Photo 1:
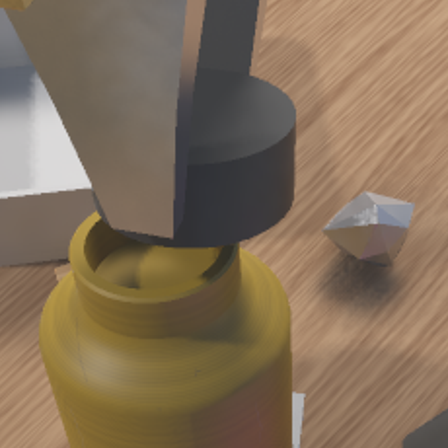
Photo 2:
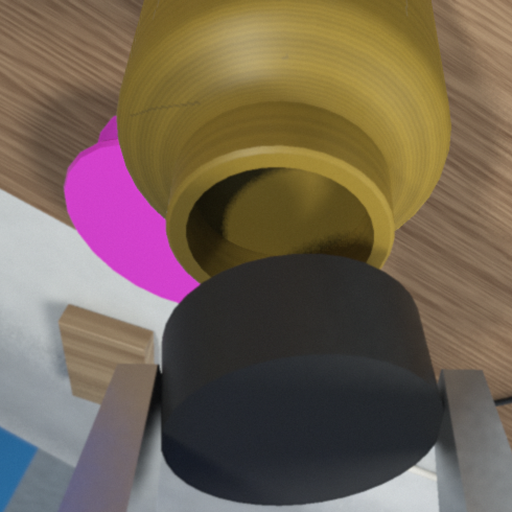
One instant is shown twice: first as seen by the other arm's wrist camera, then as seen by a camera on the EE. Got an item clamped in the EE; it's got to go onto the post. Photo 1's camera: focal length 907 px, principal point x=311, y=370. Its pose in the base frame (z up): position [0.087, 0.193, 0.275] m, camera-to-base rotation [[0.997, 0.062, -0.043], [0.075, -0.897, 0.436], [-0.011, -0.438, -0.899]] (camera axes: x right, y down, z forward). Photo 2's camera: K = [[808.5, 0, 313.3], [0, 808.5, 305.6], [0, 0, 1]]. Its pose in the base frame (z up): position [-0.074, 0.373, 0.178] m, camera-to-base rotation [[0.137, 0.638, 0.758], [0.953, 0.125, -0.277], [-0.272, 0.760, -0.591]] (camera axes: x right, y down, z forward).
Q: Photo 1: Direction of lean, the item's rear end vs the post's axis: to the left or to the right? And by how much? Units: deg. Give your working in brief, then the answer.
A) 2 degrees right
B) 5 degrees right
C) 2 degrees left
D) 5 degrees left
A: Leading end at x=195, y=193
10 mm back along its center line: x=192, y=156
If it were straight, that would be at x=191, y=158
The difference has a component of 1.8 px to the right
At about 4.23 px/mm, that's 1.8 / 4.23 = 0.4 mm
Its rear end leans asin(0.4 / 10) = 2° that way, so its leading end points to the left
So: A
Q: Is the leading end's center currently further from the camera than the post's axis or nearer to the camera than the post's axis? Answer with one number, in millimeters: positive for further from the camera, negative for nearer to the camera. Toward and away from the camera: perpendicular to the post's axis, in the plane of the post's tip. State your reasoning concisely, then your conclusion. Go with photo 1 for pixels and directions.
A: Photo 1: leading end at x=195, y=193, post at x=154, y=241
Photo 2: leading end at x=292, y=342, post at x=280, y=239
Let g be the gap along the axis, d the offset away from photo 1's camera, and s the offset to the right in photo 1
s ≈ 11.8 mm
In photo 1 it looks 10.4 mm out along the axis: 0.77 g + 0.64 d - 0.02 s = 10.4
In photo 2 it looks 19.3 mm out along the axis: 0.71 g - 0.31 d + 0.63 s = 19.3
Solving: g = 15.7 mm, d = -2.3 mm
So: -2.3
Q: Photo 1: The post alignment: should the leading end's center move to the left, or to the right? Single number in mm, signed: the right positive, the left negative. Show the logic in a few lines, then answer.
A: Leading end at x=195, y=193, post at x=154, y=241
Gap along the axis ≈ 15.7 mm
Pushed straight on, it lands at x=200, y=242
Its miss has a component of 45.9 px to the right
Scale that way ≈ 3.9 px/mm
Offset = 45.9 / 3.9 = 11.8 mm
So: -11.8
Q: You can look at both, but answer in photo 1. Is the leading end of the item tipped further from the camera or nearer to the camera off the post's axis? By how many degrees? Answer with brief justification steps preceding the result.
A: Leading end at x=195, y=193
10 mm back along its center line: x=192, y=156
If it were straight, that would be at x=191, y=158
The difference has a component of 2.7 px further from the camera
At about 2.49 px/mm, that's 2.7 / 2.49 = 1.1 mm
Its rear end leans asin(1.1 / 10) = 6° that way, so its leading end points nearer to the camera
So: 6 degrees nearer
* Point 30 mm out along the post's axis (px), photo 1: x=138, y=142
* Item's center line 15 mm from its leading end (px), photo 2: x=300, y=409
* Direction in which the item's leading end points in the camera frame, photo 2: [-0.11, -0.76, 0.64]
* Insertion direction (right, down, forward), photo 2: [0.00, -0.77, 0.64]
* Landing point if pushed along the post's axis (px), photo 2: x=294, y=280
